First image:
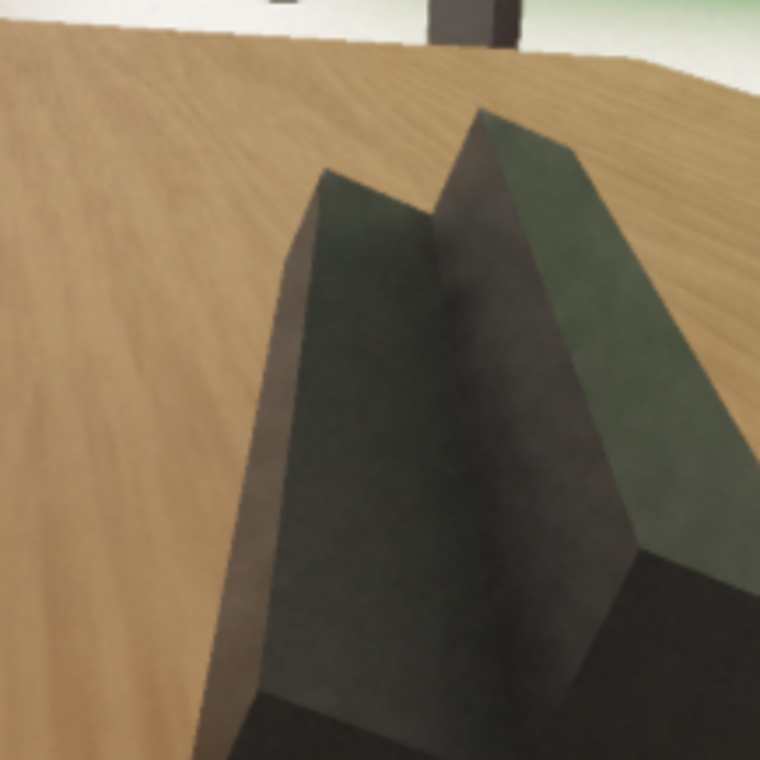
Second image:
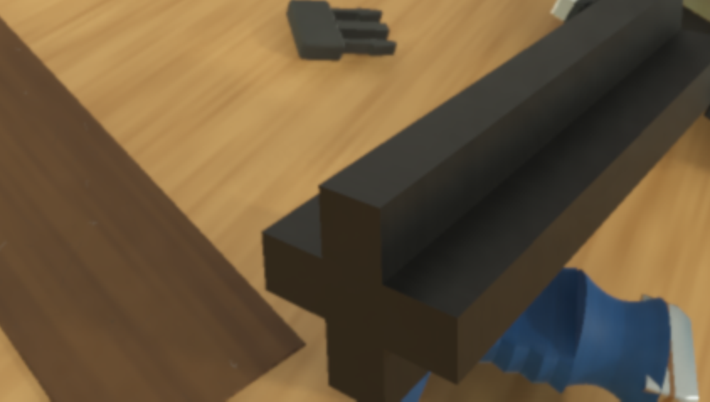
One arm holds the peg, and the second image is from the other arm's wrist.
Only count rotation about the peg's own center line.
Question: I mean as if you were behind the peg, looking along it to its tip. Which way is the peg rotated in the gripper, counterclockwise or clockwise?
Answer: Clockwise
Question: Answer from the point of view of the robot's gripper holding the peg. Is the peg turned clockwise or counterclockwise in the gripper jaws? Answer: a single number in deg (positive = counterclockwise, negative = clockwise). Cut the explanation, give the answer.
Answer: -25
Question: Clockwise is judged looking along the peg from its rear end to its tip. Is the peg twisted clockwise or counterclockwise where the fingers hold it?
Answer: Clockwise
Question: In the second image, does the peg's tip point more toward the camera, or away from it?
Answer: Toward
